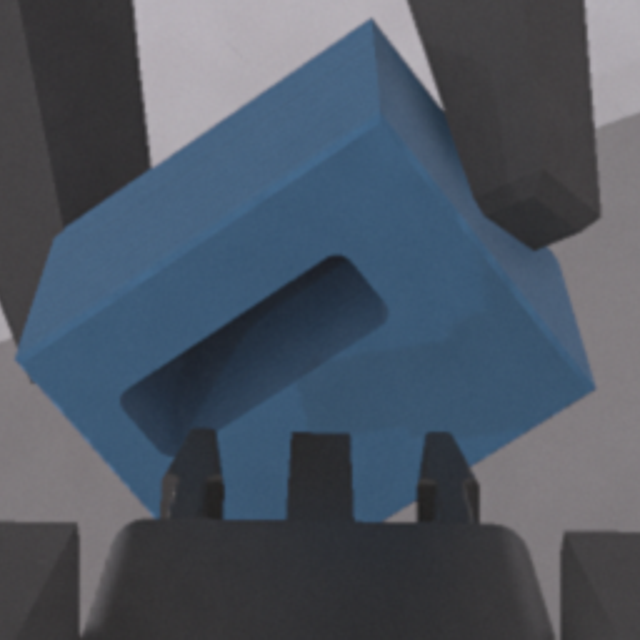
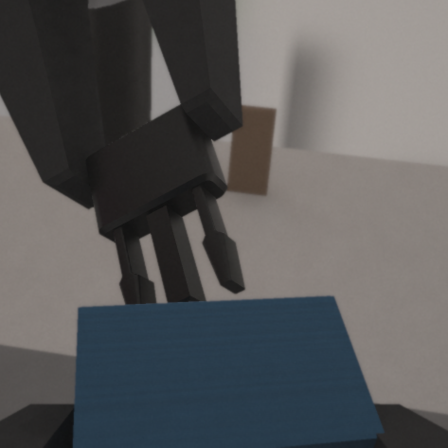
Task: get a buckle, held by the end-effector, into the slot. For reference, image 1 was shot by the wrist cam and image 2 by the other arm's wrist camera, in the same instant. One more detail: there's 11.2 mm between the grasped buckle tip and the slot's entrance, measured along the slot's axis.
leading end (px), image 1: (320, 474)
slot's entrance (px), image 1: (253, 357)
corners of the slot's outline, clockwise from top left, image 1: (112, 398), (340, 247), (396, 316), (169, 463)
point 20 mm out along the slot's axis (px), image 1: (241, 516)
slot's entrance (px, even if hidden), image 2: (217, 343)
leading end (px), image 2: (188, 307)
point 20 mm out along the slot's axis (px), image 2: (201, 248)
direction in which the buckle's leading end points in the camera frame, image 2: [0.27, 0.78, -0.56]
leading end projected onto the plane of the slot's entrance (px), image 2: (196, 364)
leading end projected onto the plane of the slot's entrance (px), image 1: (320, 389)
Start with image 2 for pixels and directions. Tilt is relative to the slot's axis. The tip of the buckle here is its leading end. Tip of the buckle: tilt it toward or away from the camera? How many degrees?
Toward, 14°
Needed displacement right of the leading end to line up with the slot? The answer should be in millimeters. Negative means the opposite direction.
4
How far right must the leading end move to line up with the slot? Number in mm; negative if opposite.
4
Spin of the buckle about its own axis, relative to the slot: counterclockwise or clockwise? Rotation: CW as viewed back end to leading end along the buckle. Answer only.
clockwise
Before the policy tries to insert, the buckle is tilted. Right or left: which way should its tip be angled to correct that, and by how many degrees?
Left, 6 degrees
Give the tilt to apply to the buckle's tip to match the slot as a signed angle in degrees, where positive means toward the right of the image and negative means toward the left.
-6°
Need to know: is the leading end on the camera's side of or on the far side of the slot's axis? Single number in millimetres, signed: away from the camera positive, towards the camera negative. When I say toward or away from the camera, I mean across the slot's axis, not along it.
5
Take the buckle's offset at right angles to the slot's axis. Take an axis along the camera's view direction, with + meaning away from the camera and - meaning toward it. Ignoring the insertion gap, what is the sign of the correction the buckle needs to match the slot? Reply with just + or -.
-
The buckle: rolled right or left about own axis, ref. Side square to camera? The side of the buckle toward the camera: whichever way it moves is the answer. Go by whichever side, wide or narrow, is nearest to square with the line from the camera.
left
